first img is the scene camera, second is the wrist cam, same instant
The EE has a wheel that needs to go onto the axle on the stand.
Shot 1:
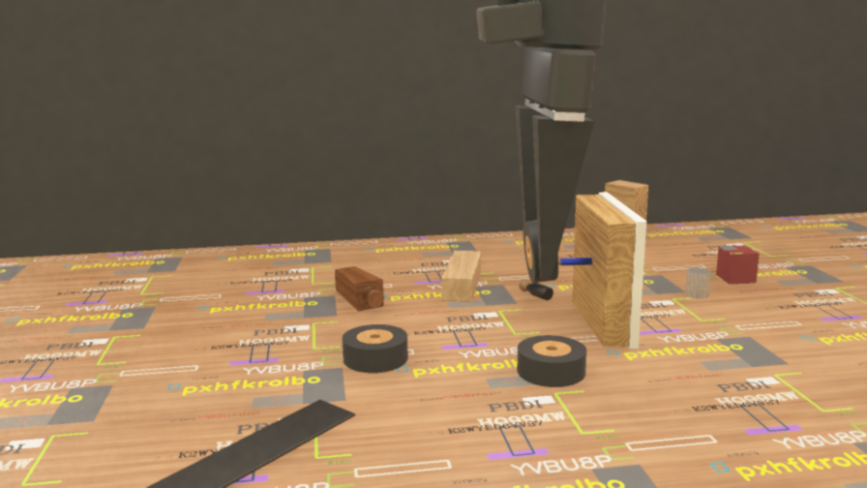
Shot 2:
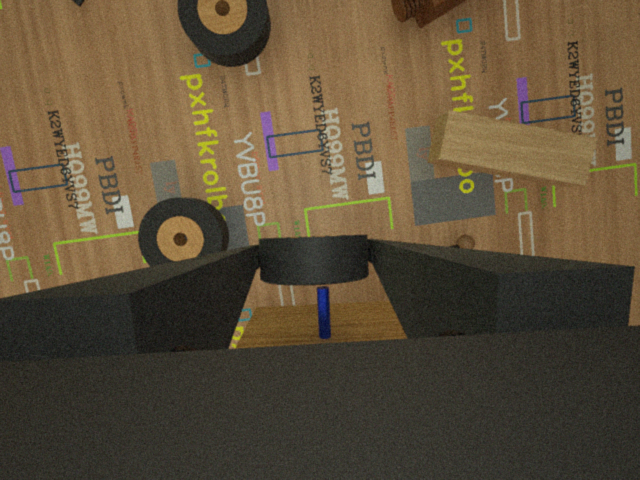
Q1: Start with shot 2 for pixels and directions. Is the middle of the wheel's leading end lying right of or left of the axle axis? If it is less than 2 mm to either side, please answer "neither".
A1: left
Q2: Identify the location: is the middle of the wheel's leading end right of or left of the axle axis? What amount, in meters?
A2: left, 0.0035 m
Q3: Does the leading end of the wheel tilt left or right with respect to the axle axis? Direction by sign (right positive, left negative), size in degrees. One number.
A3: 0
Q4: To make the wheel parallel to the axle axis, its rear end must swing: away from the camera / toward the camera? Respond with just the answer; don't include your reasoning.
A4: toward
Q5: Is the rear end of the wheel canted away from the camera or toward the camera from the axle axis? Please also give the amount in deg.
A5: away, 6°
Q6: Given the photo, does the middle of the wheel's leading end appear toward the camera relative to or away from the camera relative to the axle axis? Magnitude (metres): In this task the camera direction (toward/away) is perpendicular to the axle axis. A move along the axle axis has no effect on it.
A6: toward, 0.0114 m
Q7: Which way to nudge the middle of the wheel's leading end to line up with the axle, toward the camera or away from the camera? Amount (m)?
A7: away, 0.0114 m
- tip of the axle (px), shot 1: (560,262)
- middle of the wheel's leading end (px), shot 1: (552,249)
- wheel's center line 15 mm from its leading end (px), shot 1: (532,251)
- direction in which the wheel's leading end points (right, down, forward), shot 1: [0.99, -0.12, 0.02]
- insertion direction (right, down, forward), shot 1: [1.00, -0.03, 0.05]
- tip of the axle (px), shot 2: (322,287)
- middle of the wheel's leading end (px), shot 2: (314,277)
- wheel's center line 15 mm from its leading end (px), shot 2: (313,243)
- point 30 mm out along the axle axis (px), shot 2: (320,223)
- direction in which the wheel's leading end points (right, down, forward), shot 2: [0.04, 1.00, 0.02]
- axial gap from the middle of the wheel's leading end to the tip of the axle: 0.0075 m
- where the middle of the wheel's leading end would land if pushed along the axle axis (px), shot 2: (315,294)
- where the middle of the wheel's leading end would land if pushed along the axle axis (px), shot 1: (562,249)
